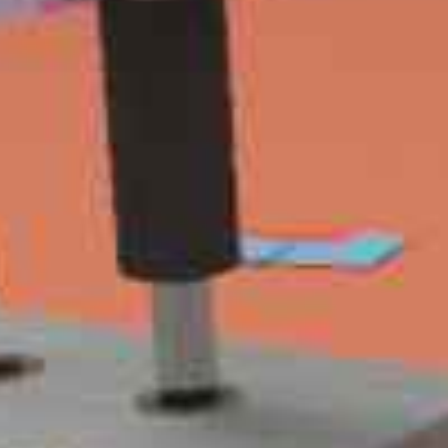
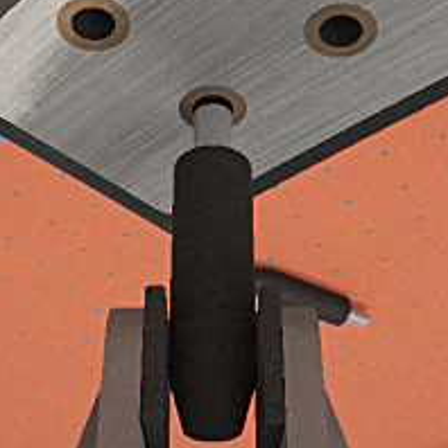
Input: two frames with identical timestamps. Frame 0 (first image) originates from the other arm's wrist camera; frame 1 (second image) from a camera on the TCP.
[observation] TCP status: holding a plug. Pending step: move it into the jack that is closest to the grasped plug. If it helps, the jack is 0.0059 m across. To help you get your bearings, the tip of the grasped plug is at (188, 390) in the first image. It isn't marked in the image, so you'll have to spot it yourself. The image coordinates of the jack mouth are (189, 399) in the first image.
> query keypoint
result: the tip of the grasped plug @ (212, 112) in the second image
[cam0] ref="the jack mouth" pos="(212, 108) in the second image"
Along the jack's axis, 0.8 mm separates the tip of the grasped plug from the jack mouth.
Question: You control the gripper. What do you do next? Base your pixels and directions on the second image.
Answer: It's lined up and straight, so push it straight in.
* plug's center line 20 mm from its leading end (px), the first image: (172, 160)
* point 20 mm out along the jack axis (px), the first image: (173, 170)
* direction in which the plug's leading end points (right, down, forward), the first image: [0.09, 0.88, 0.46]
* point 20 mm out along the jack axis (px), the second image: (212, 217)
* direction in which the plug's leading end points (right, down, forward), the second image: [0.00, -0.90, 0.44]
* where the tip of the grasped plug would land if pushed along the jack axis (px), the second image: (212, 108)
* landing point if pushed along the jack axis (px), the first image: (189, 399)
